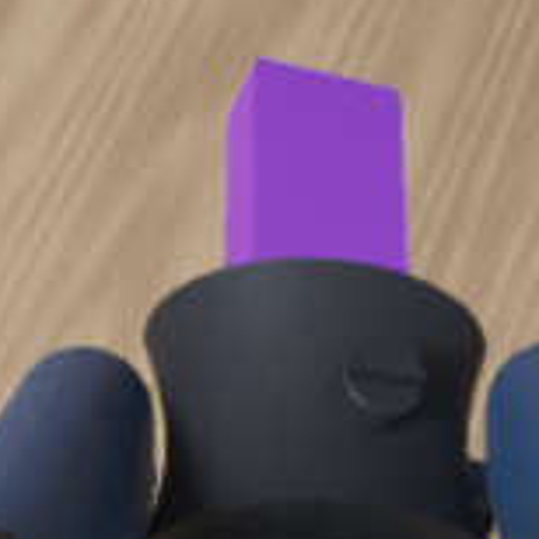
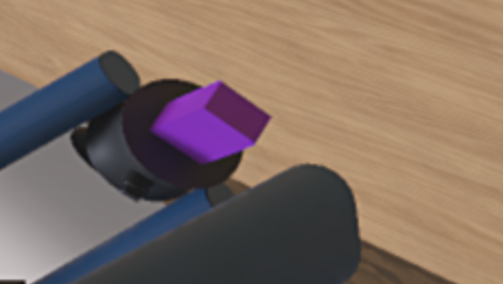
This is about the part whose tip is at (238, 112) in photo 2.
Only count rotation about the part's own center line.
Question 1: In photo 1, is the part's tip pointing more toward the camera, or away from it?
away

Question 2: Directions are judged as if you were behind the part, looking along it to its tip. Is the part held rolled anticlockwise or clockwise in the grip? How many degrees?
20° clockwise
